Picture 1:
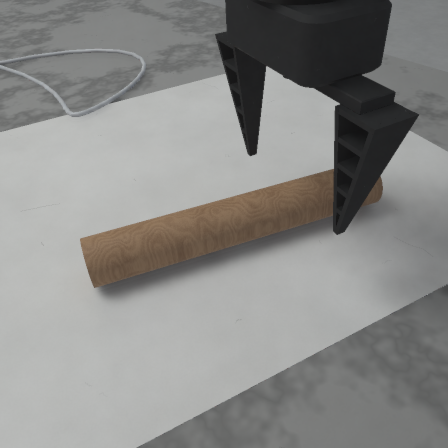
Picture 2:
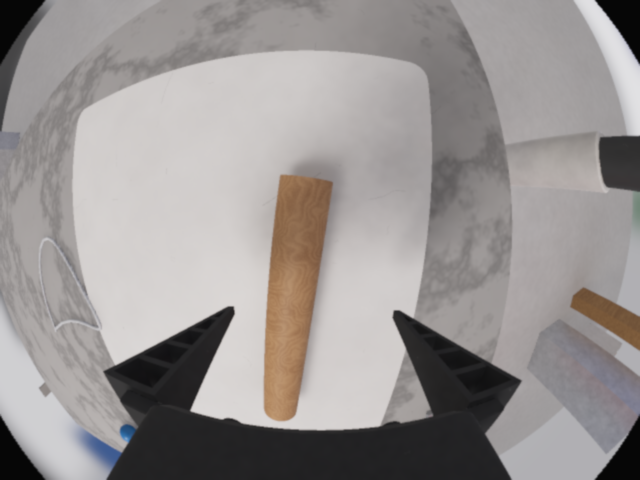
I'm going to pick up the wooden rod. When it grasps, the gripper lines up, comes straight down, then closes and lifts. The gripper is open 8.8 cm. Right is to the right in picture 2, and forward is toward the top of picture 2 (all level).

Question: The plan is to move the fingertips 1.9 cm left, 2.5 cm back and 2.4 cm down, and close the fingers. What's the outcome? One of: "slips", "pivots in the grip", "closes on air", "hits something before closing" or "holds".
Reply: holds

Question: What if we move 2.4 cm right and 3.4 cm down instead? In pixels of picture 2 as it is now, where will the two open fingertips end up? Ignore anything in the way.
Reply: [284, 287] and [409, 287]
